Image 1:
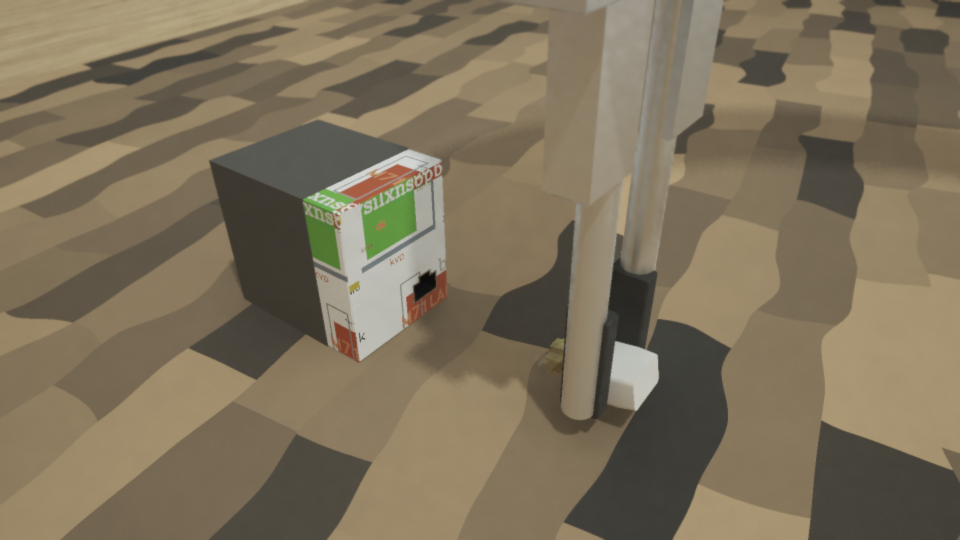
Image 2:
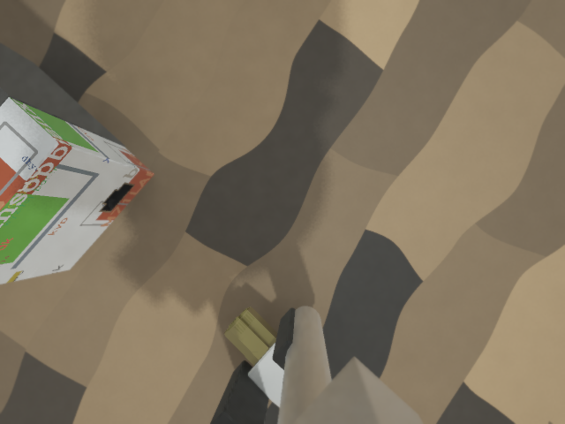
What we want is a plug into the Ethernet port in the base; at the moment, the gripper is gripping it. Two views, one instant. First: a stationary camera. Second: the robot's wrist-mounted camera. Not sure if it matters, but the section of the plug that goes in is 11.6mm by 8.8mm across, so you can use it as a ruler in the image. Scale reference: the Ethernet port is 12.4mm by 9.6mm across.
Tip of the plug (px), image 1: (555, 355)
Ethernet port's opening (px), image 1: (425, 286)
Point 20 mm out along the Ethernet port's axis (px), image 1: (466, 305)
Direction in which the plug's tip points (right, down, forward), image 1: [-0.78, -0.17, 0.60]
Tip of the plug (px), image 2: (237, 319)
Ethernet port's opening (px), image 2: (117, 197)
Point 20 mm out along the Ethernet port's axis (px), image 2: (158, 235)
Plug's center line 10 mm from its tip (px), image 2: (257, 340)
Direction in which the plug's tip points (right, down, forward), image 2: [-0.73, -0.65, 0.23]
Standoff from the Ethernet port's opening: 60.2 mm
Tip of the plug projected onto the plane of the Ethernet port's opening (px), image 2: (112, 204)
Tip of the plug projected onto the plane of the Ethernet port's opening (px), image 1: (419, 292)
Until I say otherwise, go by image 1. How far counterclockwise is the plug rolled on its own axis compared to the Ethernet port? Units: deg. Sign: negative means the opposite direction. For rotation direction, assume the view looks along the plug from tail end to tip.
1
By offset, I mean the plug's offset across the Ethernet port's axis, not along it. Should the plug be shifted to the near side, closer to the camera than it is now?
No
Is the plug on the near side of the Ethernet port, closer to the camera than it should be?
Yes
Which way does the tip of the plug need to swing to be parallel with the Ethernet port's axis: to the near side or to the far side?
Near side
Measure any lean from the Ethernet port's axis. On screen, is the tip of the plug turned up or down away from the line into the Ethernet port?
down
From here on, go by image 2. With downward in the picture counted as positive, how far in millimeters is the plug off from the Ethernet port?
+2.9 mm
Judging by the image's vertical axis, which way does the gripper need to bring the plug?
Up
